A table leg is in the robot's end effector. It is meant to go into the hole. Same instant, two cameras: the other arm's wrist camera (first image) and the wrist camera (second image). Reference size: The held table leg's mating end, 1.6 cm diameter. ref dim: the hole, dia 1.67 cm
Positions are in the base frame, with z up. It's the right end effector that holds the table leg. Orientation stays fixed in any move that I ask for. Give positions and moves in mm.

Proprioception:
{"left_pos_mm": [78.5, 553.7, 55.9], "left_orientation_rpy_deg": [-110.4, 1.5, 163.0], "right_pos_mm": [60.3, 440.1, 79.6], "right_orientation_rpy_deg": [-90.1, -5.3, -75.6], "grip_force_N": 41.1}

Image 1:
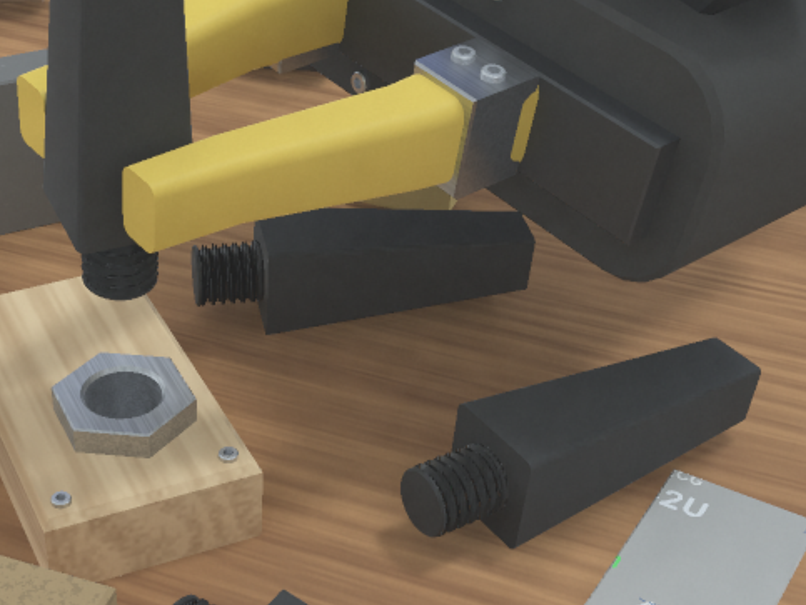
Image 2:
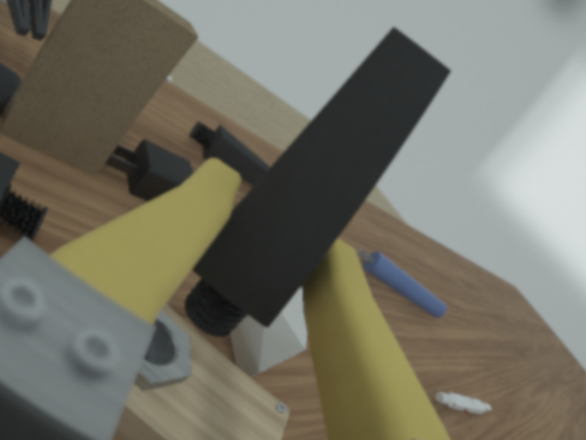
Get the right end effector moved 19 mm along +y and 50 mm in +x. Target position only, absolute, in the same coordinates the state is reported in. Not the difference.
[110.3, 459.1, 79.6]
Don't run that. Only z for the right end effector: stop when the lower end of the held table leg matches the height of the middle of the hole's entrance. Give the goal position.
[60.3, 440.1, 55.3]
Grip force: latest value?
41.1 N
